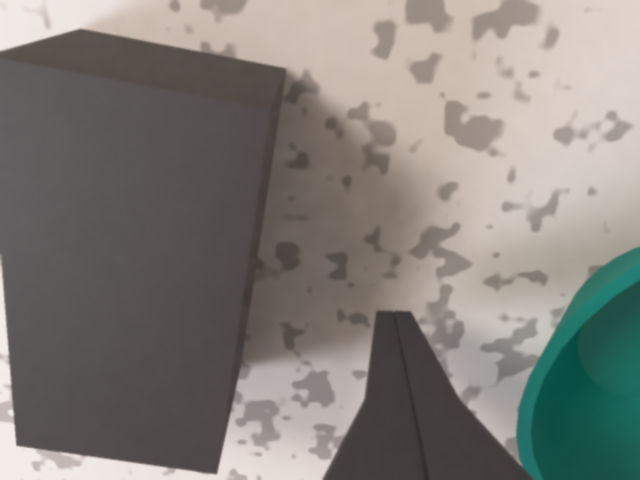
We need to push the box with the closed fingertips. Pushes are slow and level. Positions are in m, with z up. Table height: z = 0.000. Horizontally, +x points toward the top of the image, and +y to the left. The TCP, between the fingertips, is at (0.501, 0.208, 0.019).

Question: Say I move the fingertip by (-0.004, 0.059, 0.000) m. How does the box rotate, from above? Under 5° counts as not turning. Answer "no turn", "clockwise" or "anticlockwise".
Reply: clockwise

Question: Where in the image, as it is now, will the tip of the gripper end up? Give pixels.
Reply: (159, 345)

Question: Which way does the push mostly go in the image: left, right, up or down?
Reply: left

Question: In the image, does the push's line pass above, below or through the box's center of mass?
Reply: Below it

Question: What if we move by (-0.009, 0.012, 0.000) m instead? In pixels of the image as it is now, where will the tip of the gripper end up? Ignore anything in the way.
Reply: (342, 365)
